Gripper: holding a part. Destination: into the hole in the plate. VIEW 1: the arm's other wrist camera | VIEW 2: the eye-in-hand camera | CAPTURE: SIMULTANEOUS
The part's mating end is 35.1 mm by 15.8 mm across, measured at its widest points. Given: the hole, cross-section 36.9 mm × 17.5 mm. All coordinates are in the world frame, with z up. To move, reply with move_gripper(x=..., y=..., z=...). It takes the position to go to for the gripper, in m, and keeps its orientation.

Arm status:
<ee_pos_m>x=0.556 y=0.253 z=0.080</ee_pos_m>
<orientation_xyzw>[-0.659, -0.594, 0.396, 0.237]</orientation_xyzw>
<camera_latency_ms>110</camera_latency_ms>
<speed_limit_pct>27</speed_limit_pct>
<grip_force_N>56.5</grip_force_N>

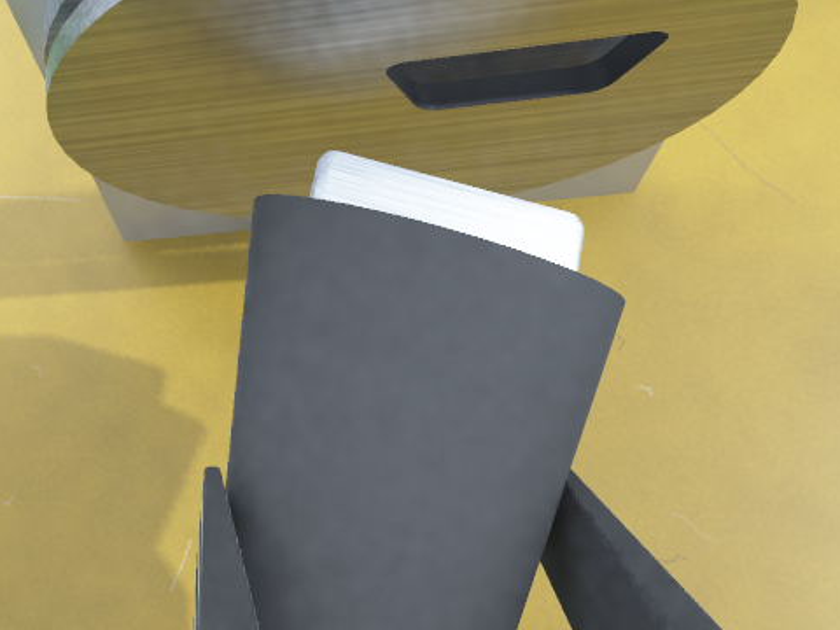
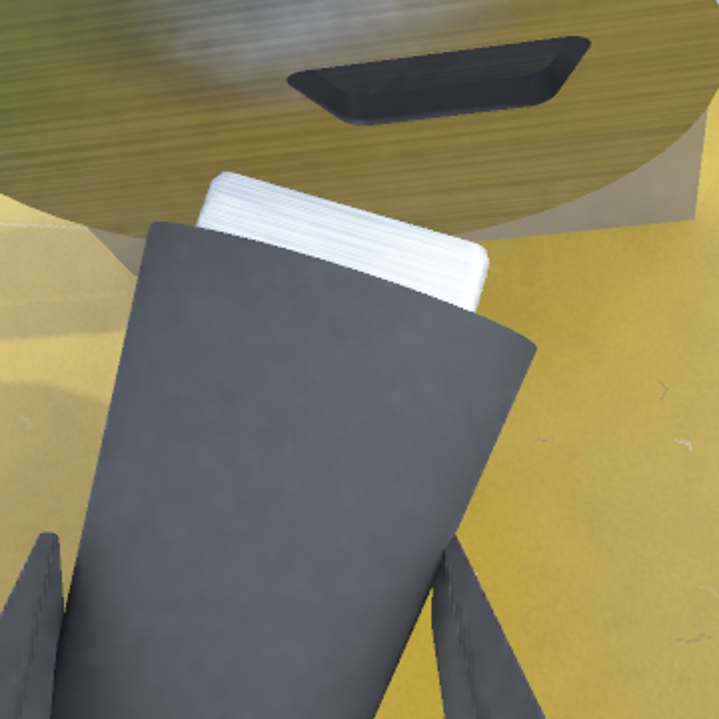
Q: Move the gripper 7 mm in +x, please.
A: move_gripper(x=0.563, y=0.253, z=0.080)
